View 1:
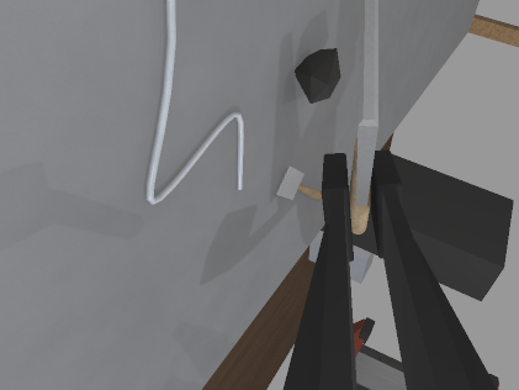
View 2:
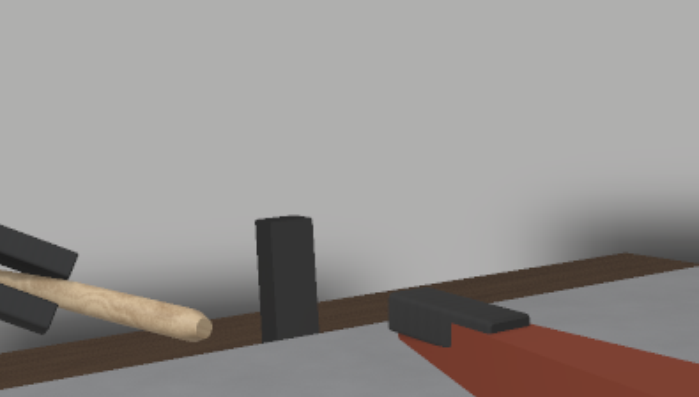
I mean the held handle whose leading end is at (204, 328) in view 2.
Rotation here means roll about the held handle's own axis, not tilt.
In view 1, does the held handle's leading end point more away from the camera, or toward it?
Away
